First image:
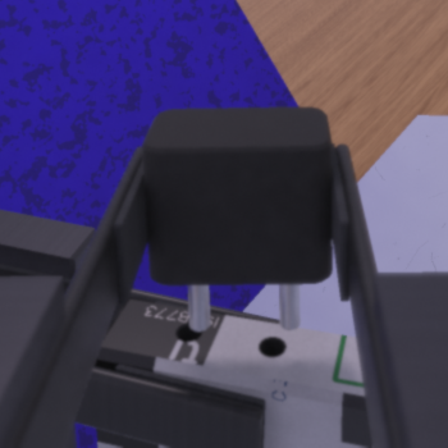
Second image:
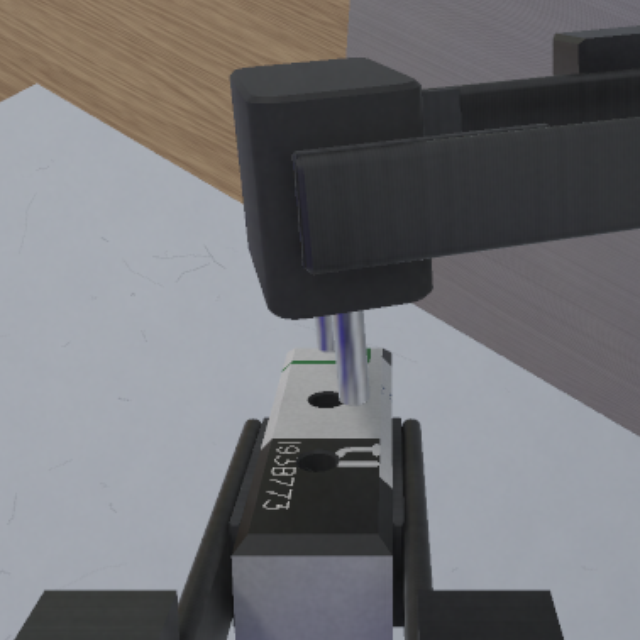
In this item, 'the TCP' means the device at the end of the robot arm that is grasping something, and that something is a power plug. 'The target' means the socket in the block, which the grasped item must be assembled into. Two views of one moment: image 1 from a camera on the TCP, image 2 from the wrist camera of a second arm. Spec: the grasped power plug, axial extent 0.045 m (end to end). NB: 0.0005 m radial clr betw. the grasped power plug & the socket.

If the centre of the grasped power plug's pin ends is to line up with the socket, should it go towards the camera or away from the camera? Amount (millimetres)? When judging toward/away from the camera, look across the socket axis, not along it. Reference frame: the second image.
towards, 4.2 mm
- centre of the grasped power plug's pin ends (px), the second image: [342, 373]
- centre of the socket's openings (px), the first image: [230, 339]
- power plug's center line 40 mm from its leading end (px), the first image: [239, 147]
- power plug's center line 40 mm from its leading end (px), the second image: [319, 107]
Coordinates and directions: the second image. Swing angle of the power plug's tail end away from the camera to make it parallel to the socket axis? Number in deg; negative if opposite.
1
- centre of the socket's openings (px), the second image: [322, 427]
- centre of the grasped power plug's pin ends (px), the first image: [245, 325]
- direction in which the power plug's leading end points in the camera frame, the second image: [0.07, 0.96, 0.26]
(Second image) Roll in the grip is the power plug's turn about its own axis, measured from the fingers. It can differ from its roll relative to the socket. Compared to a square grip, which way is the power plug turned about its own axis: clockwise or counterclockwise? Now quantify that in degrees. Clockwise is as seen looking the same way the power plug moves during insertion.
0 degrees
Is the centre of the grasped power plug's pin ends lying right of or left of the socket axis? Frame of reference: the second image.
right
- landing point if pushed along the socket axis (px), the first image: [245, 352]
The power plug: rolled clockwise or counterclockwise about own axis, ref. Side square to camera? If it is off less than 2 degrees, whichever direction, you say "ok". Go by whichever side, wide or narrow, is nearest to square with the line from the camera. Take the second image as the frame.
counterclockwise
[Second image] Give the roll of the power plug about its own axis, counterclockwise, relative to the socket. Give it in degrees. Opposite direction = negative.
14
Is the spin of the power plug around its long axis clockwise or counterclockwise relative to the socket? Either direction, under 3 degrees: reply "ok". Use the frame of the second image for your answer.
counterclockwise
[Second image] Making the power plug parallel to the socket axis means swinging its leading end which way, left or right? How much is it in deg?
left, 4 degrees
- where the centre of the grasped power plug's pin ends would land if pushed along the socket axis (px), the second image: [342, 414]
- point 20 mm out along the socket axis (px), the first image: [227, 259]
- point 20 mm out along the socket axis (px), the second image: [320, 298]
